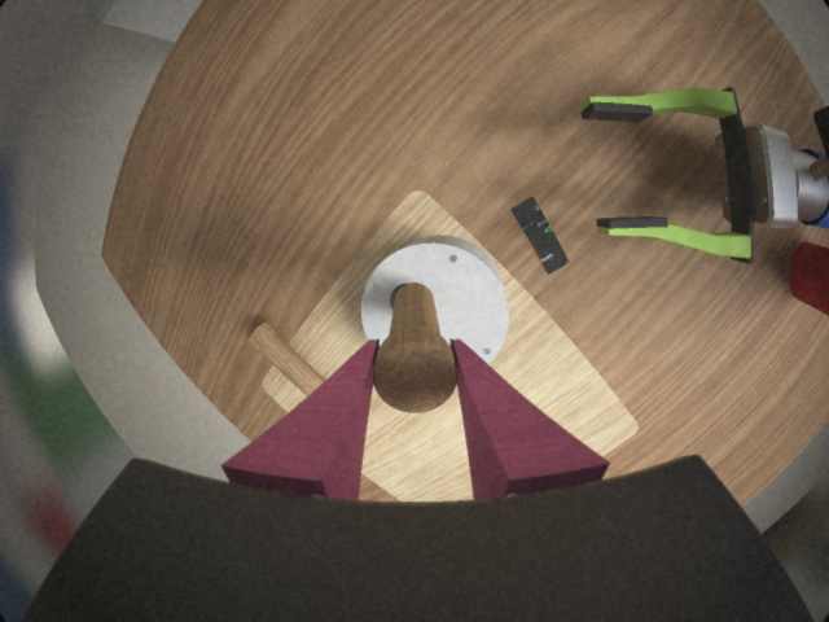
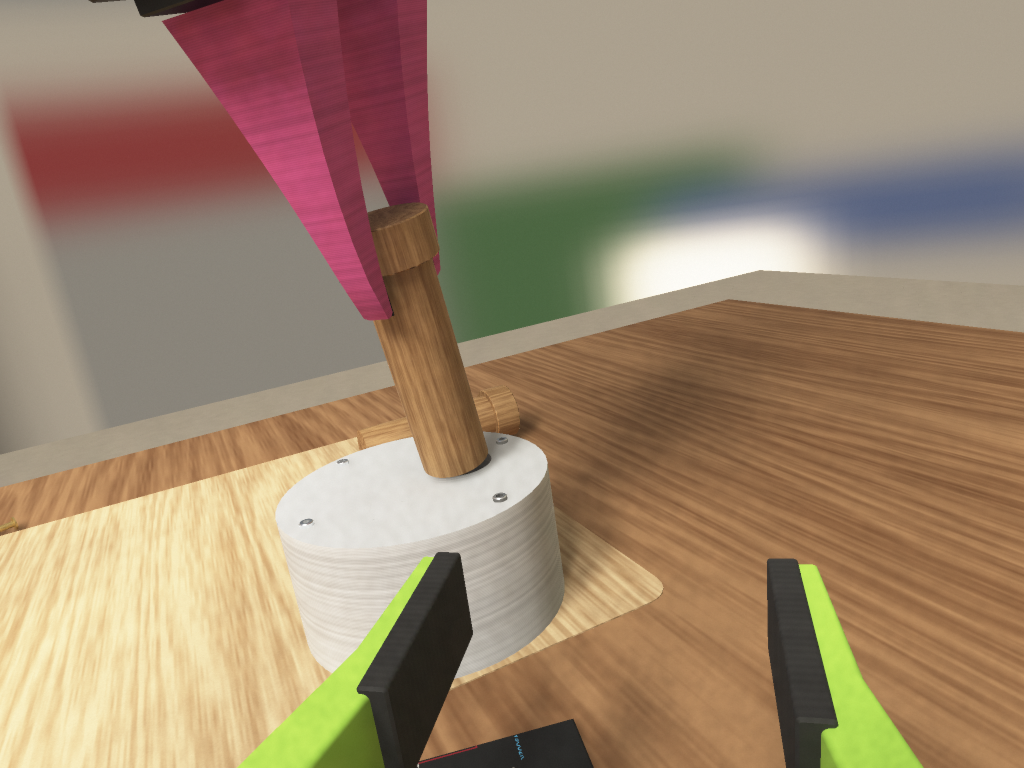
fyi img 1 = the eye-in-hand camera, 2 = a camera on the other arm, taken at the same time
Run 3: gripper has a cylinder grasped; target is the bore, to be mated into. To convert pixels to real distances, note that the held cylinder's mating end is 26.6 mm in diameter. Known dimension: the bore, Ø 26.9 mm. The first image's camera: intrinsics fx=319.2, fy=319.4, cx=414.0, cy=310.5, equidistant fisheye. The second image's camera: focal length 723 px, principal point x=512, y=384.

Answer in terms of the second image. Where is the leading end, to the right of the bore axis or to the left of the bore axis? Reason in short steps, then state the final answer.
Leading end at x=455, y=458, bore at x=458, y=463
Gap along the axis ≈ 4.5 mm
Pushed straight in, it lands at x=457, y=468
Its miss has a component of 2.1 px left
Scale that way ≈ 2.49 px/mm
Offset = 2.1 / 2.49 = 0.8 mm
Final answer: Left
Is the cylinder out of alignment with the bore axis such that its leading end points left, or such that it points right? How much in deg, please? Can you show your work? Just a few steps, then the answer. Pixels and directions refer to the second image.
Leading end at x=455, y=458
50 mm back along its center line: x=420, y=345
If it were straight, that would be at x=433, y=336
The difference has a component of 15.0 px left
At about 2.69 px/mm, that's 15.0 / 2.69 = 5.6 mm
Its back end leans asin(5.6 / 50) = 6° that way, so its leading end points right
Final answer: Right, 6 degrees
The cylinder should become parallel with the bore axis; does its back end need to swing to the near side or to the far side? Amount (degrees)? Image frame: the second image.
Far side, 10 degrees
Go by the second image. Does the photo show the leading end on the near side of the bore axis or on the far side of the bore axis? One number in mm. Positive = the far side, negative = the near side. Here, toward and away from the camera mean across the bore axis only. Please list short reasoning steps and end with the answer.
The second image: leading end at x=455, y=458, bore at x=458, y=463
The first image: leading end at x=414, y=301, bore at x=408, y=302
Let g be the gap along the axis, d the offset away from the second image's camera, and s the offset to the right in the second image
s ≈ -0.8 mm
In the second image it looks 2.2 mm out along the axis: 0.93 g + 0.36 d = 2.2
In the first image it looks -2.7 mm out along the axis: 0.37 g + 0.84 d - 0.4 s = -2.7
Solving: g = 4.5 mm, d = -5.6 mm
Final answer: -5.6
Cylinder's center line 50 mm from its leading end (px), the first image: x=414, y=331
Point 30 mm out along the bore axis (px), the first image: x=397, y=316
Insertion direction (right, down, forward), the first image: [0.20, -0.33, 0.92]
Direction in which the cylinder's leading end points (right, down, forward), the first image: [0.00, -0.34, 0.94]
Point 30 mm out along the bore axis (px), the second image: x=446, y=393
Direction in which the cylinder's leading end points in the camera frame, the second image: [0.23, 0.87, 0.44]
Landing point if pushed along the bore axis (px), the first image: x=415, y=299
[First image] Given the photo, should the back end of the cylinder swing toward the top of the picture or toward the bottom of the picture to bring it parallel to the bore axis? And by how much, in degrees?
Up, 1 degree
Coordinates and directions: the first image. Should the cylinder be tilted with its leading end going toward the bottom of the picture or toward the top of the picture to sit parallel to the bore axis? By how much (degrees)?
Down, 1 degree
